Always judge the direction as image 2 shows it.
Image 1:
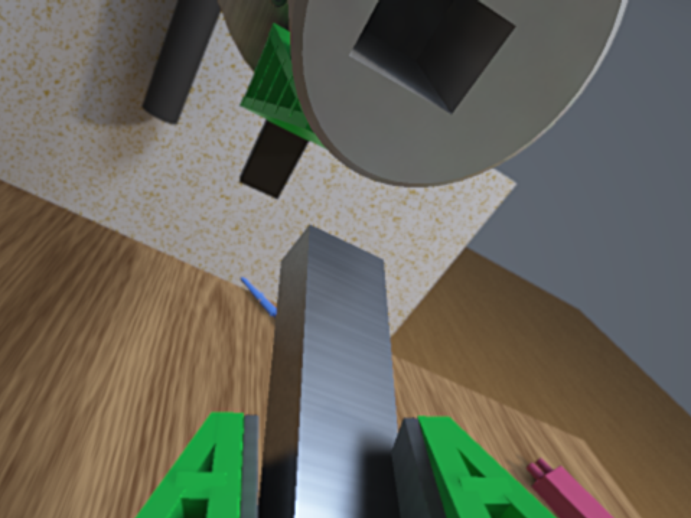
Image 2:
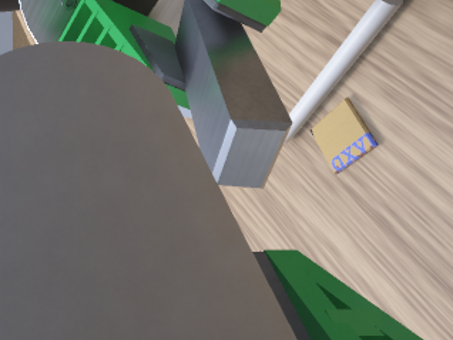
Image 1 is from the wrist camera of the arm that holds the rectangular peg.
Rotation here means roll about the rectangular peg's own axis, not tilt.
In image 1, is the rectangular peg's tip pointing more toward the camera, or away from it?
away
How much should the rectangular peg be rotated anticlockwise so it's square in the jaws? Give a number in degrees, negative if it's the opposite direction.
-26
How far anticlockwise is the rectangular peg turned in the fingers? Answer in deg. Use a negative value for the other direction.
26
